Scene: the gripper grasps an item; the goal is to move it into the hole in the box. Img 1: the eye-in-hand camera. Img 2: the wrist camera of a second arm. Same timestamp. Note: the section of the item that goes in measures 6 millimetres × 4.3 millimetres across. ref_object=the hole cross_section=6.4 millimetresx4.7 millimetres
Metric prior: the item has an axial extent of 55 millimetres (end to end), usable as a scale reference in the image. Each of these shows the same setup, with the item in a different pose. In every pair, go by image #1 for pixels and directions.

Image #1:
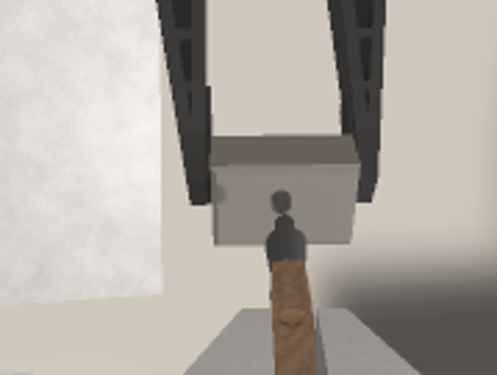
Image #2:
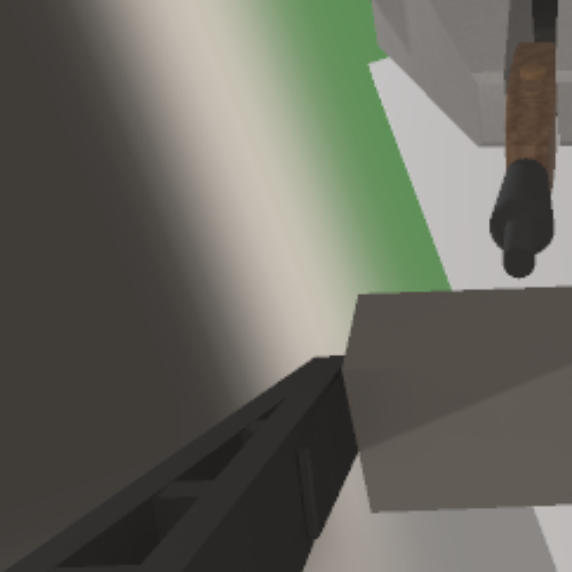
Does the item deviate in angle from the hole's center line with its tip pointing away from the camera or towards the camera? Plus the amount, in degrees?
2° away

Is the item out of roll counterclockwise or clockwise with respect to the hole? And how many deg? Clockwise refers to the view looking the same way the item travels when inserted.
4° counterclockwise

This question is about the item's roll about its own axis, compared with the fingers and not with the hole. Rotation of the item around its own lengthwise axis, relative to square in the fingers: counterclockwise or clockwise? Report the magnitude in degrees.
4° counterclockwise

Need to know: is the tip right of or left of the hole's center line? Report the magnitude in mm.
0 mm

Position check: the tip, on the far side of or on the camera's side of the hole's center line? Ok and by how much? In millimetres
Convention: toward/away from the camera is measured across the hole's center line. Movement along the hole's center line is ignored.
3 mm to the camera's side
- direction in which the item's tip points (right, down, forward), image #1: [0.00, -0.67, 0.74]

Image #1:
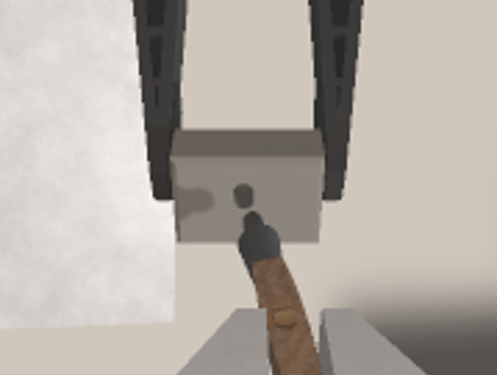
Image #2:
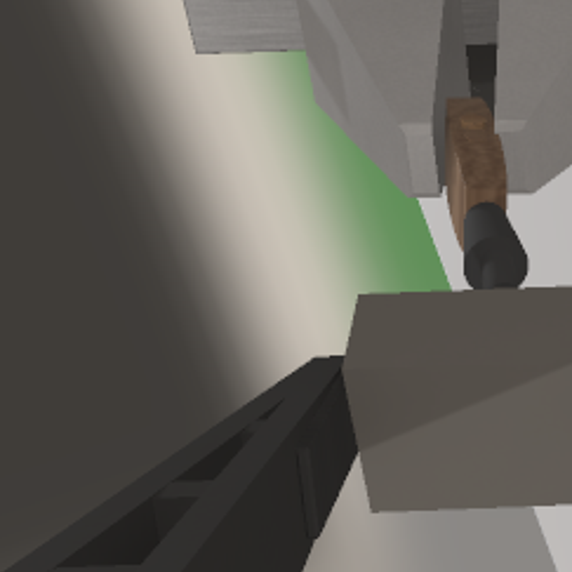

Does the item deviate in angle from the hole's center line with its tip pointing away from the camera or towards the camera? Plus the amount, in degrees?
3° towards

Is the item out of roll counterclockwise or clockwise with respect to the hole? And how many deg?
7° counterclockwise

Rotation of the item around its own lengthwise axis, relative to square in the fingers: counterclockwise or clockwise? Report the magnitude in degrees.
7° counterclockwise

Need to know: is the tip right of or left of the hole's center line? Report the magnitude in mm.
2 mm right

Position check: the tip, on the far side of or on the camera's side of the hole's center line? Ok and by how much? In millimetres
0 mm
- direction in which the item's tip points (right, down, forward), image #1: [-0.16, -0.68, 0.71]

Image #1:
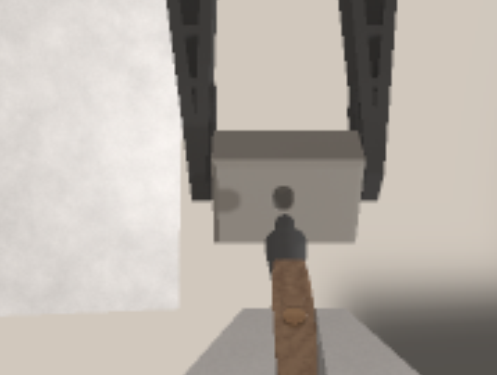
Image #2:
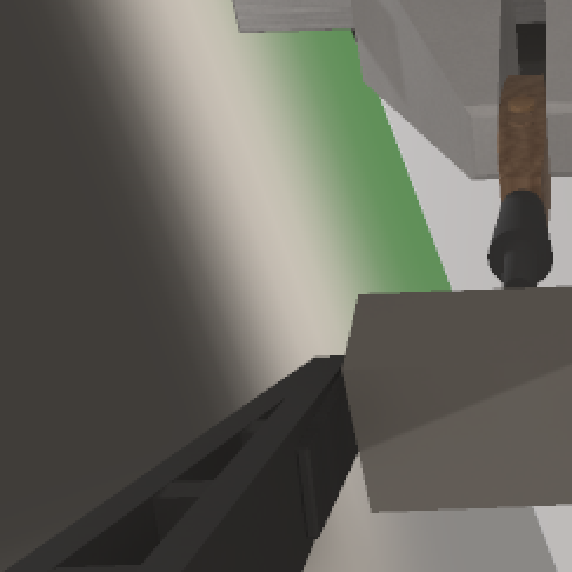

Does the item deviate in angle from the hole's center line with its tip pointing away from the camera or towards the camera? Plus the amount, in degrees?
0°

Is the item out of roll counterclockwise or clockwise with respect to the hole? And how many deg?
0°

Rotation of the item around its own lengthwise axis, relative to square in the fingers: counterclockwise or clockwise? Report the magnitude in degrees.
0°

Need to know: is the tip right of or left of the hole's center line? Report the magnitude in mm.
0 mm

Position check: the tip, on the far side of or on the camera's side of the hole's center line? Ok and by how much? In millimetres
0 mm
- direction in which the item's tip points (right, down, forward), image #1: [0.00, -0.67, 0.74]

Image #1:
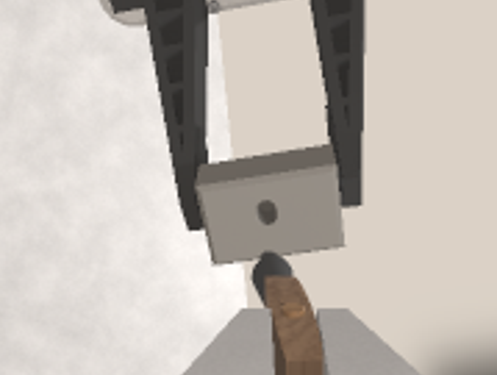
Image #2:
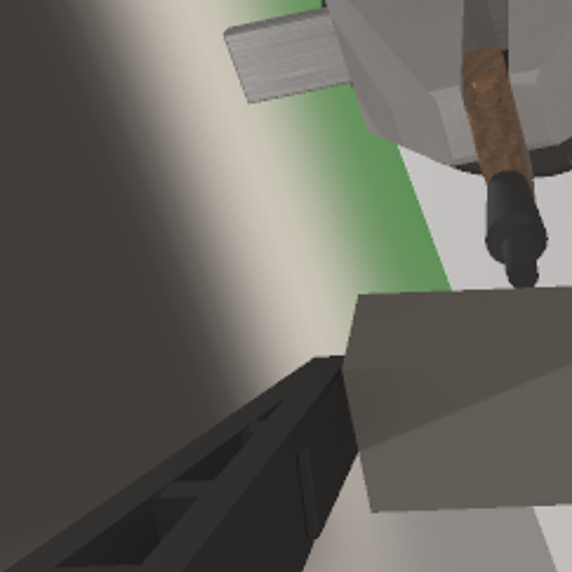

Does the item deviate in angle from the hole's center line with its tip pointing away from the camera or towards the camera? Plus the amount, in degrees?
6° away

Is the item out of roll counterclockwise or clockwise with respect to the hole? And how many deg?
10° clockwise

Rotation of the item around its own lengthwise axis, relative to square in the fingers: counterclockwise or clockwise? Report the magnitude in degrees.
0°

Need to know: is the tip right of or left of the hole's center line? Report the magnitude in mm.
0 mm

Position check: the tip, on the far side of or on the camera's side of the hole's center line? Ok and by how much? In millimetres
3 mm to the far side
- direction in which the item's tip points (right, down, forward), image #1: [-0.08, -0.48, 0.88]

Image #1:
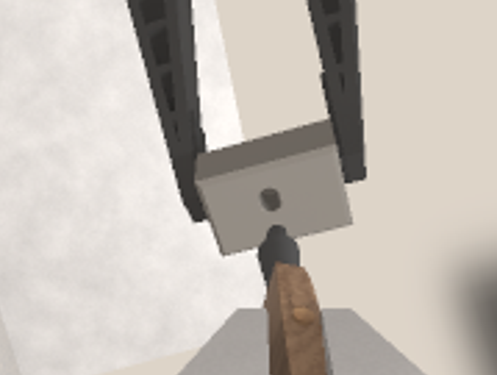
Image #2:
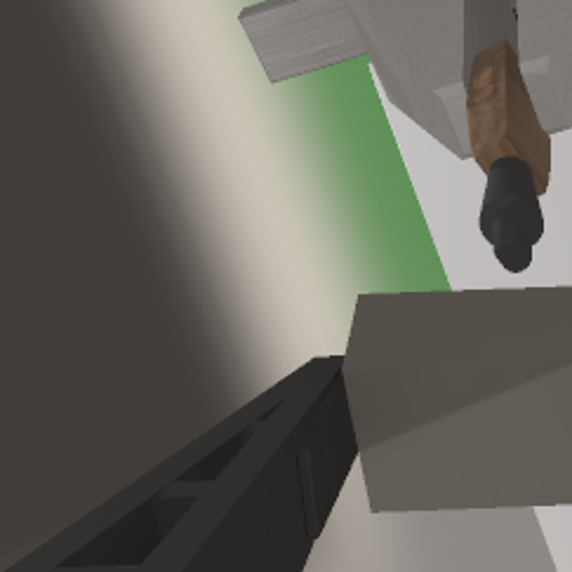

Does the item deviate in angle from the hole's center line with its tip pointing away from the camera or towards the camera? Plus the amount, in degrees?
2° away

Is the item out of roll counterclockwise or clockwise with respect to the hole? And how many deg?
29° clockwise

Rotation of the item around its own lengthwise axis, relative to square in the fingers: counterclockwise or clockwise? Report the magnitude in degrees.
13° clockwise

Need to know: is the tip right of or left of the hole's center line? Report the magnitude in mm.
1 mm right

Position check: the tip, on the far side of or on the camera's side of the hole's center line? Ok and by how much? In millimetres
1 mm to the camera's side
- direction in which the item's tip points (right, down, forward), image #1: [-0.04, -0.62, 0.78]

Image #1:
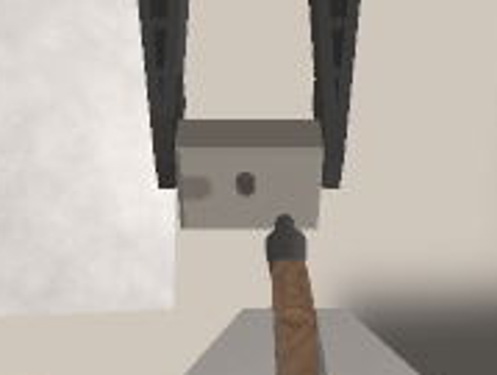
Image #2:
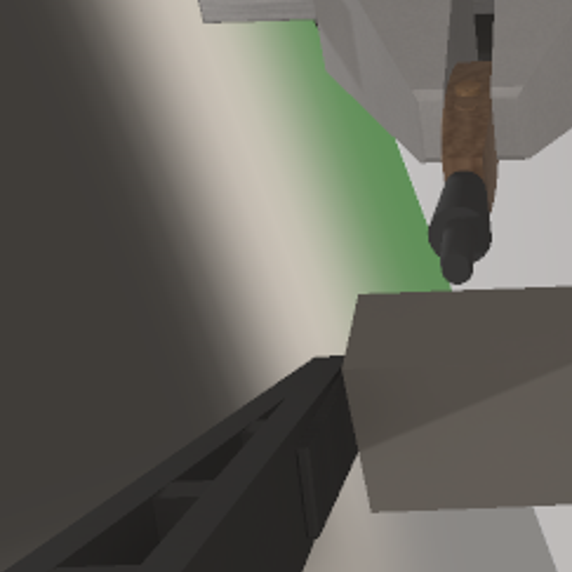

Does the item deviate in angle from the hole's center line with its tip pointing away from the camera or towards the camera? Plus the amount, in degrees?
0°

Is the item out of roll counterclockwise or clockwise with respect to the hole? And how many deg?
0°

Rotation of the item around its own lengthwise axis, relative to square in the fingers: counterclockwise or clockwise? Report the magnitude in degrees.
0°

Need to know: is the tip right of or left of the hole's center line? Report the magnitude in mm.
9 mm right

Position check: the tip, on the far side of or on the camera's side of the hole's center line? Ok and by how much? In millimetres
0 mm
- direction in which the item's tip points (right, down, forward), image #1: [0.00, -0.67, 0.74]
